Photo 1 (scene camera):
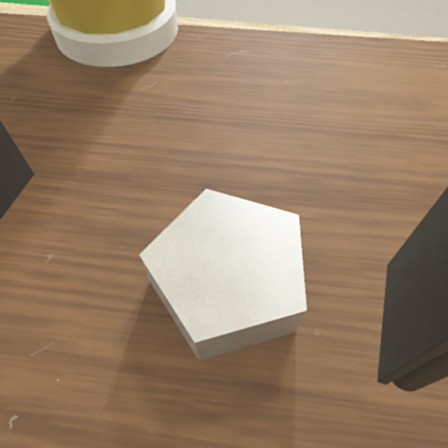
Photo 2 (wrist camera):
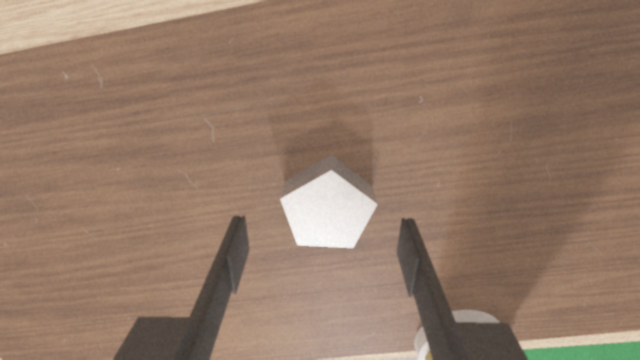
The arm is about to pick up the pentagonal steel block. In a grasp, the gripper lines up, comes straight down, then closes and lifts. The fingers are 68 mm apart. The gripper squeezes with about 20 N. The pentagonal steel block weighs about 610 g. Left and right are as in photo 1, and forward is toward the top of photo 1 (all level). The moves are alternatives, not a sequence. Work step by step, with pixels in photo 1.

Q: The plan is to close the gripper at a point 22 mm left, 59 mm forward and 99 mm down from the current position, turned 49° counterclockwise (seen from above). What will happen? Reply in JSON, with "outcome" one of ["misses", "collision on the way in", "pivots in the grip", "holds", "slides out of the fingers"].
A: Open fingertips: [94, 283] and [223, 216]
Their height above the table: 4 mm
Way in: a finger hits the pentagonal steel block at [235, 203].
Answer: {"outcome": "collision on the way in"}

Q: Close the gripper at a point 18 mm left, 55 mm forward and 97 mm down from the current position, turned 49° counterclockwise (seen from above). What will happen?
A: Open fingertips: [98, 288] and [231, 219]
Their height above the table: 6 mm
Way in: a finger hits the pentagonal steel block at [243, 211].
Answer: A finger hits the pentagonal steel block on the way in.
